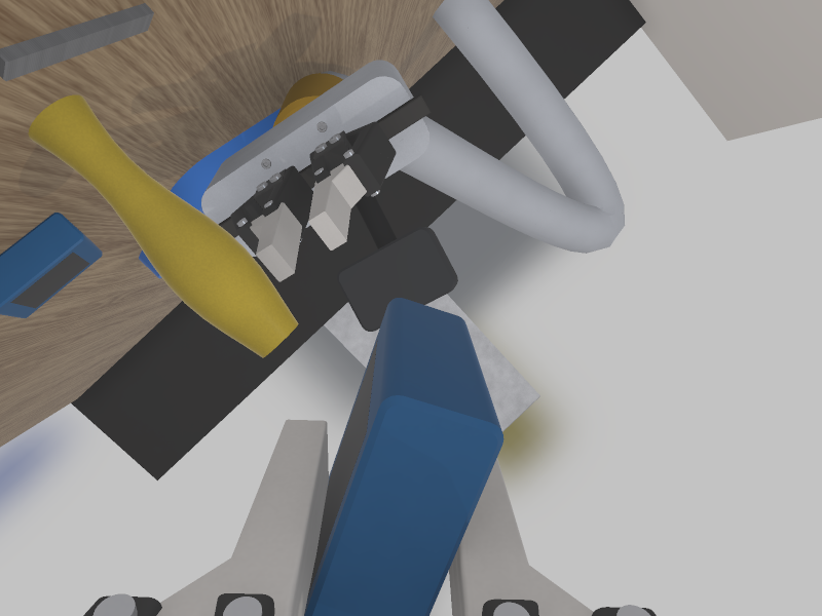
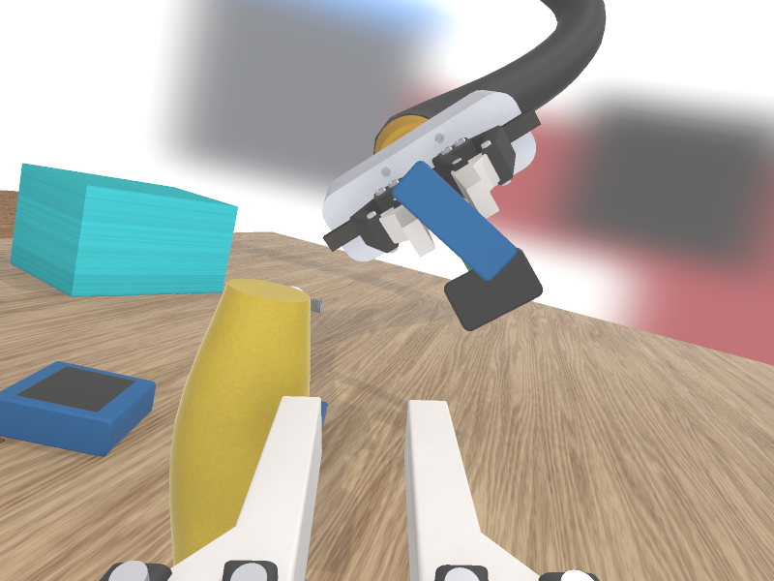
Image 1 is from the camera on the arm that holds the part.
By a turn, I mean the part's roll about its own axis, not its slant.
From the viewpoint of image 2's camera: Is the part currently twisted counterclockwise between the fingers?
Yes
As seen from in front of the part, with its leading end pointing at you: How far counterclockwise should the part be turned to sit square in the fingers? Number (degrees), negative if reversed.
-17
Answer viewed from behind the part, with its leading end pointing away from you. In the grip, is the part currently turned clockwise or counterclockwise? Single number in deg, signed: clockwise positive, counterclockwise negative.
17
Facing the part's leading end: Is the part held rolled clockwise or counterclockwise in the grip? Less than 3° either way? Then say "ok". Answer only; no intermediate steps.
Counterclockwise
